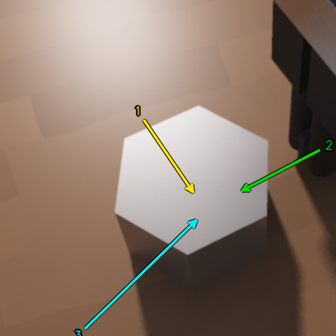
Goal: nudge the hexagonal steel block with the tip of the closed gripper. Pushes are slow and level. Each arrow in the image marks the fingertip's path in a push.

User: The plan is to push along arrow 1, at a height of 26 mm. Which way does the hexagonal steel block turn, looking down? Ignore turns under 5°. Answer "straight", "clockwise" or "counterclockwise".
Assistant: straight

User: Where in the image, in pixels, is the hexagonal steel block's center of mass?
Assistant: (196, 198)

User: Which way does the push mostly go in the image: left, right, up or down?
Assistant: down

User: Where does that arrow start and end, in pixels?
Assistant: From (144, 120) to (192, 191)
